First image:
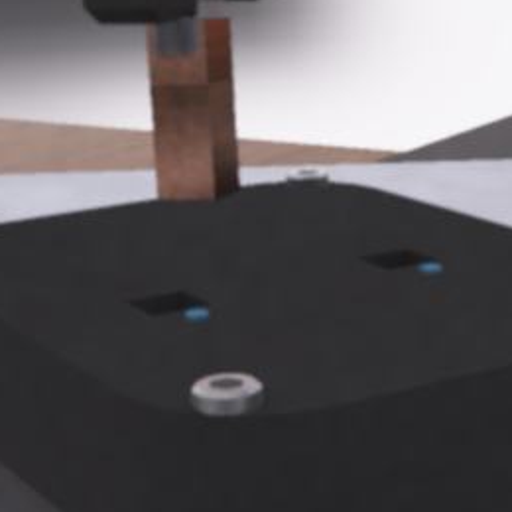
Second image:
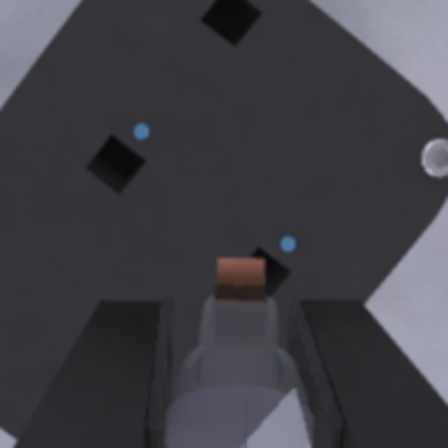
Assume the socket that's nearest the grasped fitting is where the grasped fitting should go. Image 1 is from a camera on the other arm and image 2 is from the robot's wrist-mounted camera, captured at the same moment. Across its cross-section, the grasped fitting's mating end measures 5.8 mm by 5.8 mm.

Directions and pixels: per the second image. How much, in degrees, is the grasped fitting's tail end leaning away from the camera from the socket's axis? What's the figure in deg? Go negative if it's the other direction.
1

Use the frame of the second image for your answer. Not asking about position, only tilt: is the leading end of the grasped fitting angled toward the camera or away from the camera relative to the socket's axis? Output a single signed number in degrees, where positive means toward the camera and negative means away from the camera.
1

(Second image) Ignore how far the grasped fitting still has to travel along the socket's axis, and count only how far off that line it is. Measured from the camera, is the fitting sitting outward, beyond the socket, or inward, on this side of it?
Inward
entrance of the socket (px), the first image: [167, 303]
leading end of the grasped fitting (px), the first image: [199, 196]
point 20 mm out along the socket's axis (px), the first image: [154, 89]
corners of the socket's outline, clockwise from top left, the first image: [123, 301], [182, 290], [212, 304], [152, 316]
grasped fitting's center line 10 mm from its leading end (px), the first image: [192, 88]
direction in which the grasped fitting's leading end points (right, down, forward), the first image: [0.05, 0.98, 0.17]
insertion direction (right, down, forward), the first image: [0.03, 0.97, 0.23]
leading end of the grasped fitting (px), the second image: [240, 279]
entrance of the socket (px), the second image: [261, 275]
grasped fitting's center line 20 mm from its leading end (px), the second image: [239, 336]
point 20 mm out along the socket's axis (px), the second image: [273, 321]
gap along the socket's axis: 9.5 mm
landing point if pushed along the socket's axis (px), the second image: [237, 260]
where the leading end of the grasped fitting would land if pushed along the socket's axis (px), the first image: [204, 294]

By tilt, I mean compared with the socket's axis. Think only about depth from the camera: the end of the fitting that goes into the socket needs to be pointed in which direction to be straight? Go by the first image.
Away from the camera

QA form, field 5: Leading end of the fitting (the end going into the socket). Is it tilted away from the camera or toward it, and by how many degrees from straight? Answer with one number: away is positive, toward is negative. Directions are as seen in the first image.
-3°
